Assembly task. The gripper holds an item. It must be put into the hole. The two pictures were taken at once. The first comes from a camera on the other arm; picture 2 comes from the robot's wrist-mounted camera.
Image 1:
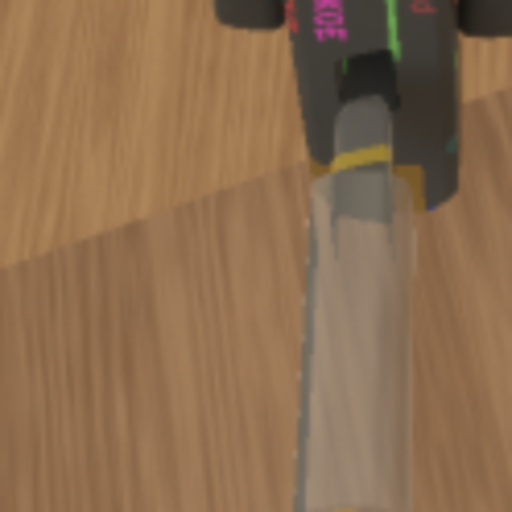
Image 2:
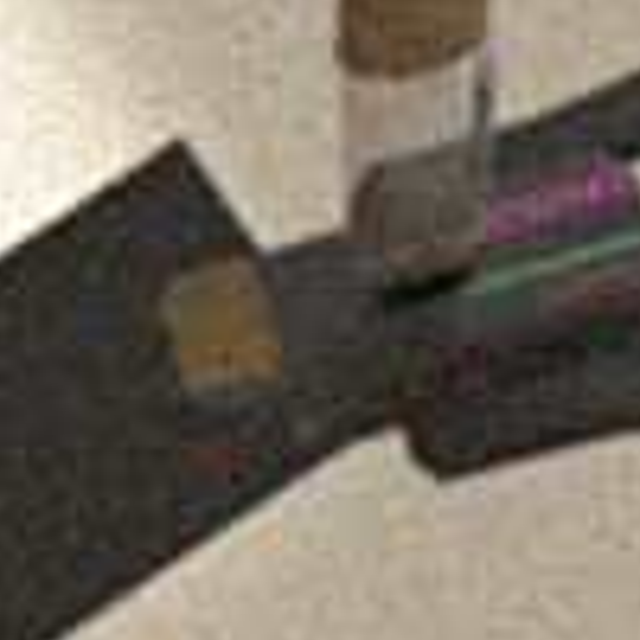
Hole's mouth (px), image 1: (367, 82)
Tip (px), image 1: (365, 115)
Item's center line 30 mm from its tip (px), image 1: (357, 391)
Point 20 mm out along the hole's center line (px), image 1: (357, 264)
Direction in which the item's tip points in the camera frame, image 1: [0.01, -0.76, 0.65]
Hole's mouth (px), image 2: (413, 274)
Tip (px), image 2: (409, 260)
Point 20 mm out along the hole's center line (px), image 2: (397, 187)
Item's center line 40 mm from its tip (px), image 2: (413, 66)
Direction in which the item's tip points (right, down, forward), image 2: [0.00, 0.46, 0.89]
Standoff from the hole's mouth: 3.7 mm
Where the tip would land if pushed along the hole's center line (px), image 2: (412, 275)
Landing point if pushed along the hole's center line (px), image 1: (367, 83)

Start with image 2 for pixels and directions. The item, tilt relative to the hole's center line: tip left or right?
Left

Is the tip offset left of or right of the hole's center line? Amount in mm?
Left, 0.1 mm

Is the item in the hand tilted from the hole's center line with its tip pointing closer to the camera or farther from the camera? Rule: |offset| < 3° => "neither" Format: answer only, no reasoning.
neither
